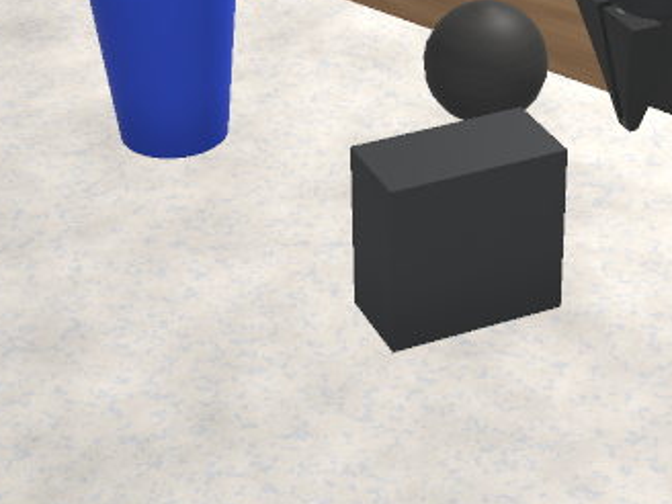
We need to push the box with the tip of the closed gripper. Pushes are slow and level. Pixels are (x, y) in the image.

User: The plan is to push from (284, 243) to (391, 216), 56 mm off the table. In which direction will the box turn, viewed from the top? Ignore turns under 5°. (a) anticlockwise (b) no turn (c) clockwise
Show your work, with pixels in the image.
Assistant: In the image, it goes mostly right.
The center of mass is at (457, 228). Projected to the push's height, it's at (458, 199).
The push's line passes through the center of mass.
Pushing right, through the center of mass, slides it with almost no turn.
Answer: b
